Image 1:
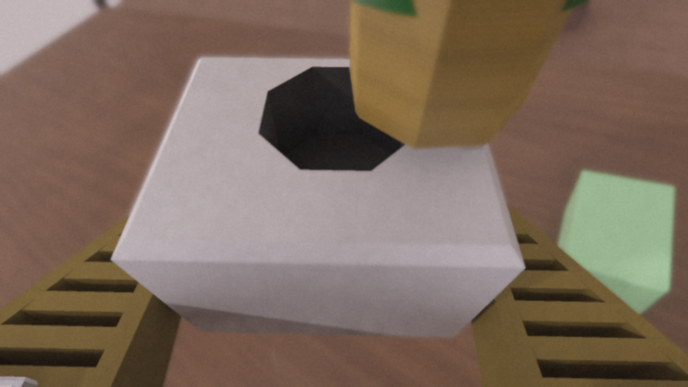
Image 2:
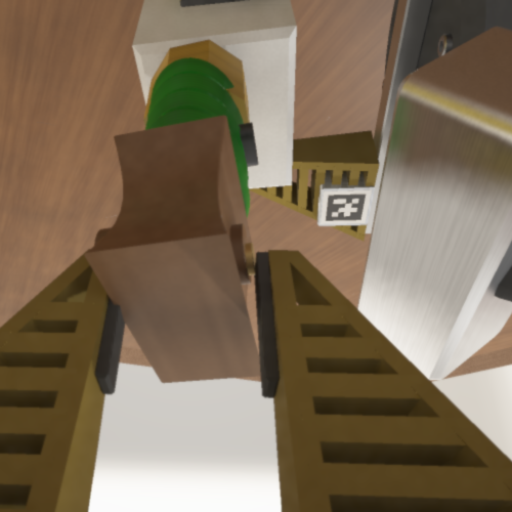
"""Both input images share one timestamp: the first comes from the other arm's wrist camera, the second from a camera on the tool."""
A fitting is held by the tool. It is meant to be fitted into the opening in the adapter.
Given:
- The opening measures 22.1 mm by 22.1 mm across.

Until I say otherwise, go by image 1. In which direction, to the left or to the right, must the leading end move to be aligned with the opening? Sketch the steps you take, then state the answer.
Leading end at [430, 92], opening at [338, 112]
Gap along the axis ≈ 3.9 mm
Pushed straight in, it lands at [425, 114]
Its miss has a component of 86.7 px to the right
Scale that way ≈ 6.85 px/mm
Offset = 86.7 / 6.85 = 12.7 mm
Answer: left
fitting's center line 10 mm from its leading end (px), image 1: [448, 20]
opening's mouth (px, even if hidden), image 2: [205, 123]
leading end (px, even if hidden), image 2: [200, 85]
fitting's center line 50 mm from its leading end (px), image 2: [192, 235]
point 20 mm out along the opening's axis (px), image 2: [204, 170]
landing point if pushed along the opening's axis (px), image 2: [200, 77]
